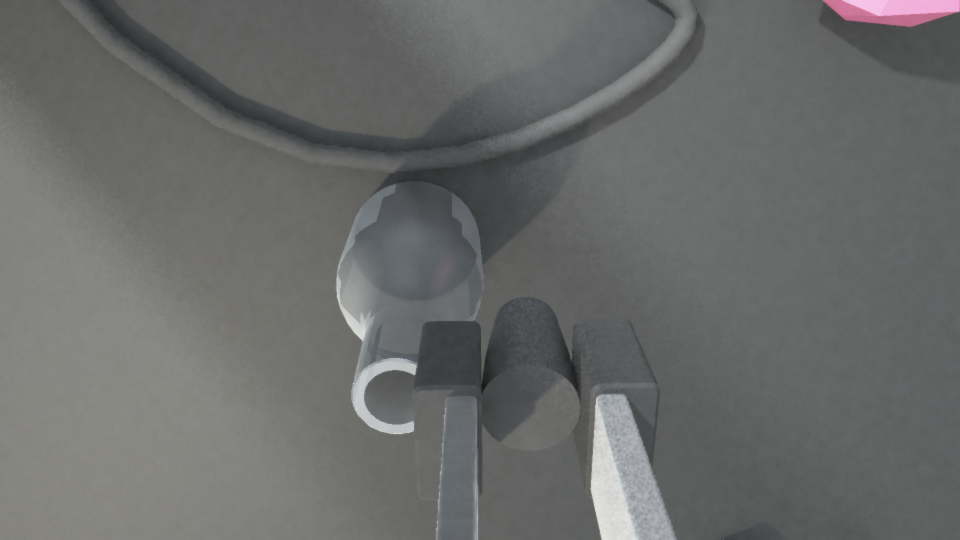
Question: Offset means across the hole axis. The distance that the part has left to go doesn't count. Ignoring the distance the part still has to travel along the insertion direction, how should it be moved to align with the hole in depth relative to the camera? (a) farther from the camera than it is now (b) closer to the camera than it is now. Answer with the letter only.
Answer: a
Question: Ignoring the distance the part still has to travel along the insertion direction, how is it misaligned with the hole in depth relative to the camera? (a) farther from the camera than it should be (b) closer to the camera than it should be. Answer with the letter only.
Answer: b
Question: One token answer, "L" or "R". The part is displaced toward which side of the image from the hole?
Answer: R
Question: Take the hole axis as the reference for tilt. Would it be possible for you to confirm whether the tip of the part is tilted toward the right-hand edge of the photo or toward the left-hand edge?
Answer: It is tilted toward the right-hand edge.
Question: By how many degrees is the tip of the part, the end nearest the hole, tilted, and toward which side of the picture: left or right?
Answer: 4° to the right
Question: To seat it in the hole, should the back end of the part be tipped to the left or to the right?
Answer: right
